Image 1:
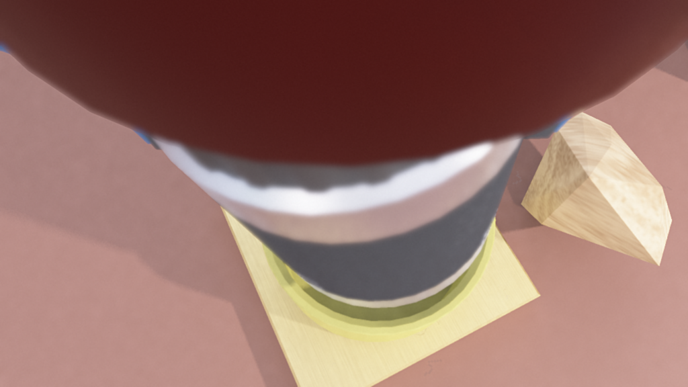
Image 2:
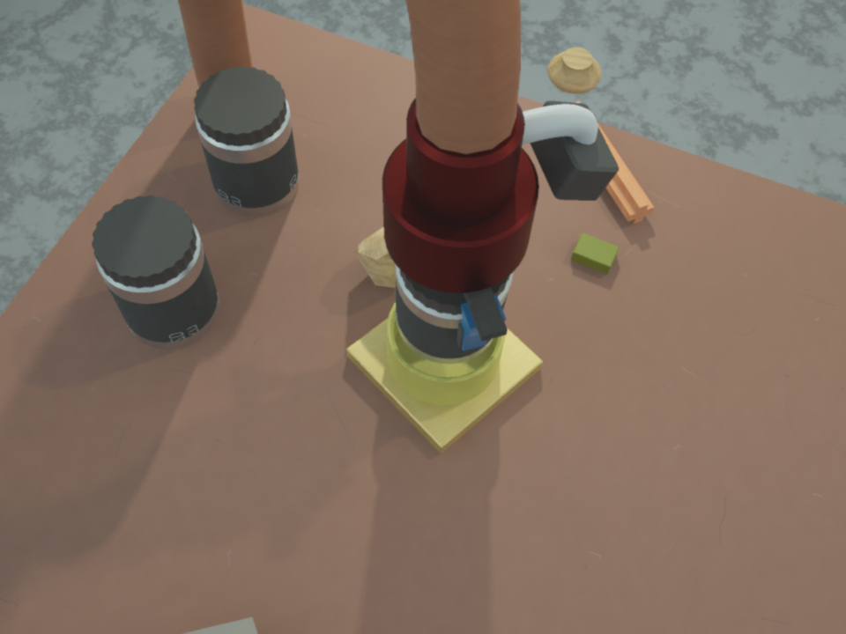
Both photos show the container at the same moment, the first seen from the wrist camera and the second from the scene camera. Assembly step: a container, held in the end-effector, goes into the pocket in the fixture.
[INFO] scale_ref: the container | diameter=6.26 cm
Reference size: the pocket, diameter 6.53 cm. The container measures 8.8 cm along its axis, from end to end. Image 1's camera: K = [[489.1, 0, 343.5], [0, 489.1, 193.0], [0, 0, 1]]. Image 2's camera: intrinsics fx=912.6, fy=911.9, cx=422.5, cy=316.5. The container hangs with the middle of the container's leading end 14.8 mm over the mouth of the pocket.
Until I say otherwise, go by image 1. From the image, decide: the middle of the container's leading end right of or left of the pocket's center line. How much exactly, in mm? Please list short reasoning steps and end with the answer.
Leading end at (379, 197), pocket at (376, 213)
Gap along the axis ≈ 14.8 mm
Pushed straight in, it lands at (377, 213)
Its miss has a component of 0.7 px right
Scale that way ≈ 3.21 px/mm
Offset = 0.7 / 3.21 = 0.2 mm
Answer: 0.2 mm right

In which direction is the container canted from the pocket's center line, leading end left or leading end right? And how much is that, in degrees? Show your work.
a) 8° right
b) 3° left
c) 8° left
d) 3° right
Leading end at (379, 197)
10 mm back along its center line: (375, 183)
If it were straight, that would be at (380, 184)
The difference has a component of 5.3 px left
At about 3.78 px/mm, that's 5.3 / 3.78 = 1.4 mm
Its rear end leans asin(1.4 / 10) = 8° that way, so its leading end points right
Answer: a

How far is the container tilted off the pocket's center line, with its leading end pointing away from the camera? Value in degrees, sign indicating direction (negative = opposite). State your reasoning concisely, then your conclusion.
If it were straight, the container would be seen about 20° from end-on
It's seen about 22° from end-on
Its rear end leans 22 - 20 = 2° away from the camera, so its leading end points toward the camera
Answer: -2
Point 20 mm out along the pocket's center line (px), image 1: (379, 190)
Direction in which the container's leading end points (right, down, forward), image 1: [0.16, 0.37, 0.91]
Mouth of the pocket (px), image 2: (446, 328)
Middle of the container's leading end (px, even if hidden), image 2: (447, 316)
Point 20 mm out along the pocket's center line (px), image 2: (447, 312)
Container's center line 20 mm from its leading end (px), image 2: (449, 303)
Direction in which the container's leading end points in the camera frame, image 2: [-0.03, 0.37, 0.93]
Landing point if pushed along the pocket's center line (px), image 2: (446, 328)
